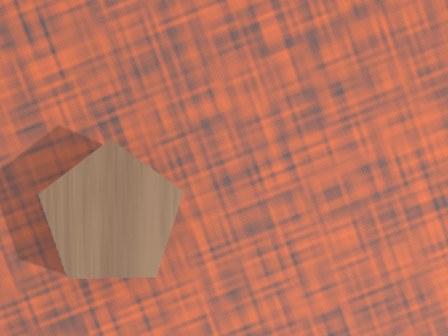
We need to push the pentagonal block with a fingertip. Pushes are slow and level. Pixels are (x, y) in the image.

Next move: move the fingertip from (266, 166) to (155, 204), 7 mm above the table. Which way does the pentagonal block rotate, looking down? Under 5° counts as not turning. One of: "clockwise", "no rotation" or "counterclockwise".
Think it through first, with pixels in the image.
In the image, it goes mostly left.
The center of mass is at (108, 216).
The push's line passes through the center of mass.
Pushing left, through the center of mass, slides it with almost no turn.
Answer: no rotation
